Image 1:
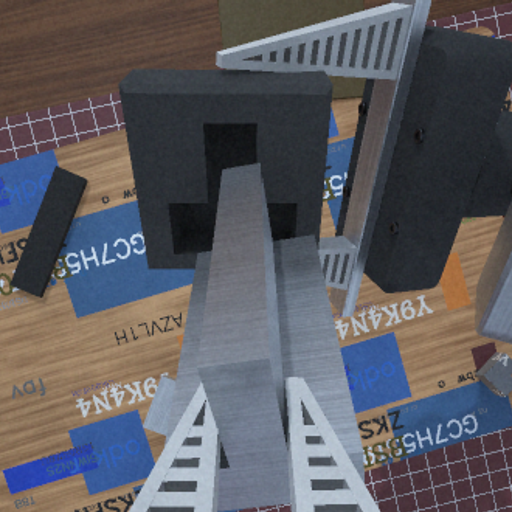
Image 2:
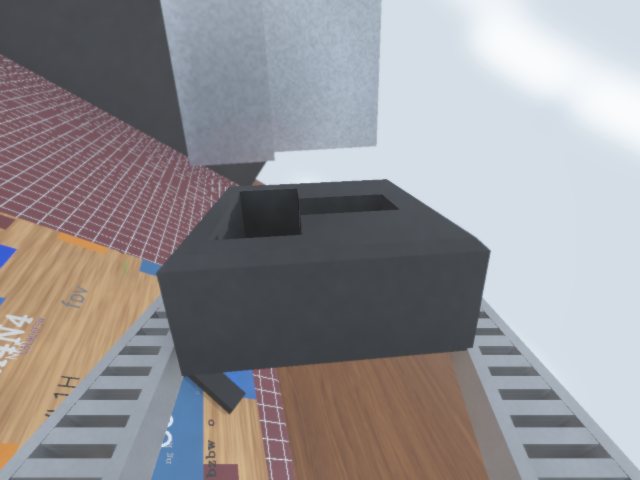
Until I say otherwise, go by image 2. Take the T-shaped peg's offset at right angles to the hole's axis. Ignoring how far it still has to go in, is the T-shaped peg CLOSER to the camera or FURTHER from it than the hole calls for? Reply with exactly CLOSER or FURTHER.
CLOSER

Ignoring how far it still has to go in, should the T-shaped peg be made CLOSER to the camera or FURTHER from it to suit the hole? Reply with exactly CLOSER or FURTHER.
FURTHER

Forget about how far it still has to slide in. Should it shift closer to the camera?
No

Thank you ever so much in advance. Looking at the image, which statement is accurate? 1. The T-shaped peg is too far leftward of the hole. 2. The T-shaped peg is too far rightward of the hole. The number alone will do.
1

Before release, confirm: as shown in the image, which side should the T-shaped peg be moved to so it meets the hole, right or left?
Right
